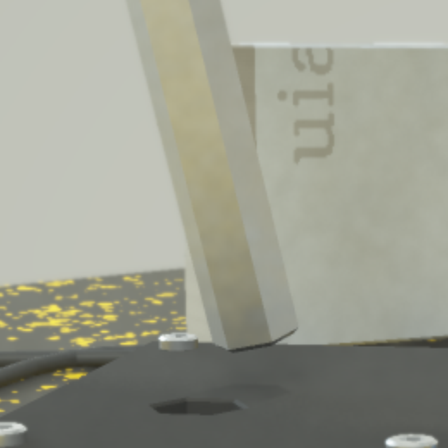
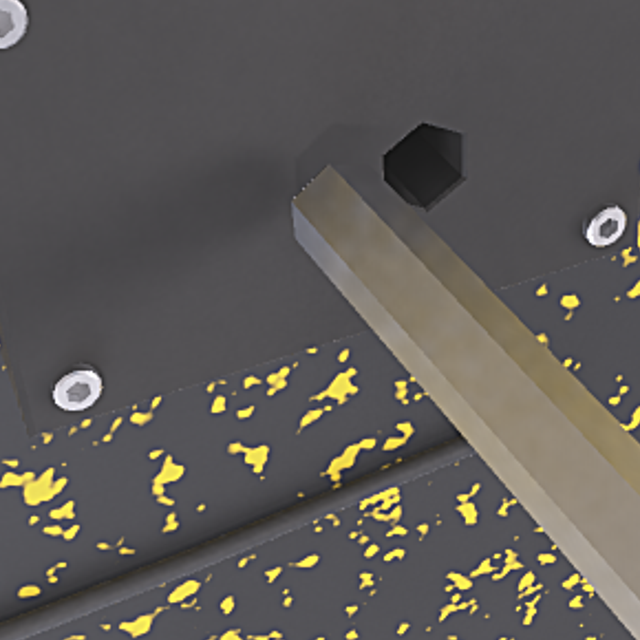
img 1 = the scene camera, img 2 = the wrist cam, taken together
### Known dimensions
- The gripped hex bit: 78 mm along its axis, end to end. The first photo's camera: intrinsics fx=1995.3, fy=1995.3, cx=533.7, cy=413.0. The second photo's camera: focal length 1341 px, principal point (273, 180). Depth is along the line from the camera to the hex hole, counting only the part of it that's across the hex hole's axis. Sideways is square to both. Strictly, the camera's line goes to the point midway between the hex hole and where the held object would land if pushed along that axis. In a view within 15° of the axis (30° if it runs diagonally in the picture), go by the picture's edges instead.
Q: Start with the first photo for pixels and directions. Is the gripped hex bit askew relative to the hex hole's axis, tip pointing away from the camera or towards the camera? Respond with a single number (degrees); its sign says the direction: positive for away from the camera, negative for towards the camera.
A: 6
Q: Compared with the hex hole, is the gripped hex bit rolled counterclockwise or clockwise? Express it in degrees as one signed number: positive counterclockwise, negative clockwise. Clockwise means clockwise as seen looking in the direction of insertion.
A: 5
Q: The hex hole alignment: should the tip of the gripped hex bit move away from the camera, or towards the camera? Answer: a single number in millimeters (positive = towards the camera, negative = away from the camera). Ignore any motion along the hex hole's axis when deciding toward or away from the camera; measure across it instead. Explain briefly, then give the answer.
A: The first photo: tip at (257, 340), hex hole at (198, 406)
The second photo: tip at (328, 198), hex hole at (424, 167)
Let g be the gap along the axis, d the offset away from the first photo's camera, and s the offset to the right in the first photo
s ≈ 6.3 mm
In the first photo it looks 7.1 mm out along the axis: 0.98 g + 0.18 d = 7.1
In the second photo it looks -8.4 mm across the axis (right is positive): -0.94 d + 0.34 s = -8.4
Solving: g = 5.2 mm, d = 11.2 mm
Answer: 11.2
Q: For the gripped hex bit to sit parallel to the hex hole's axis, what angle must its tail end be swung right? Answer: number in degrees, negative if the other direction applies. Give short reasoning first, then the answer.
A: Tip at (257, 340)
30 mm back along its center line: (190, 71)
If it were straight, that would be at (251, 63)
The difference has a component of 61.4 px left
At about 9.52 px/mm, that's 61.4 / 9.52 = 6.4 mm
Its tail end leans asin(6.4 / 30) = 12° that way, so its tip points right
Answer: 12
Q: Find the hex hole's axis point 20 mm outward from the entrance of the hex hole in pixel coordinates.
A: (193, 214)
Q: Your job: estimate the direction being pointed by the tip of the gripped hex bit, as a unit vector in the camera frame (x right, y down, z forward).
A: [0.19, 0.93, 0.30]
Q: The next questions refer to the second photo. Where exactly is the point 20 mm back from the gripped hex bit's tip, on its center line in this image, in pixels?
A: (454, 336)
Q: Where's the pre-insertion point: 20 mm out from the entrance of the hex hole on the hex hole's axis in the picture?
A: (526, 272)
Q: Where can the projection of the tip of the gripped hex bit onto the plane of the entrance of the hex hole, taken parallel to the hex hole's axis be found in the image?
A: (307, 172)
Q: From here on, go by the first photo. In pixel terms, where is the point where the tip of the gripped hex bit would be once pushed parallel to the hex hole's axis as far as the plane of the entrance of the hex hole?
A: (257, 386)
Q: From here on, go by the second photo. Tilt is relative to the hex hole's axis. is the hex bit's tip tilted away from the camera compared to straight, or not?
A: no
